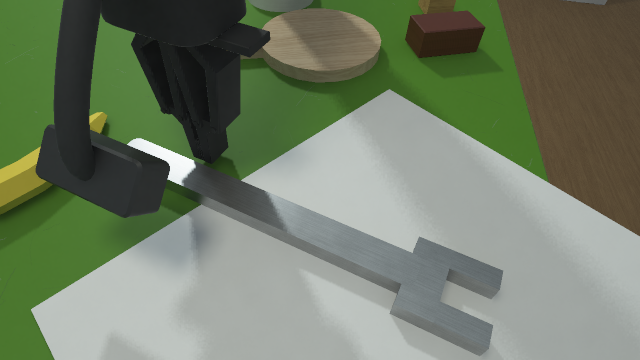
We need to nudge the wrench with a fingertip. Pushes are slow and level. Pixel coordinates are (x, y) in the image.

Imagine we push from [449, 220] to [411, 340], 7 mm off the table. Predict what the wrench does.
It slides, and turns clockwise by about 25° (seen from above).
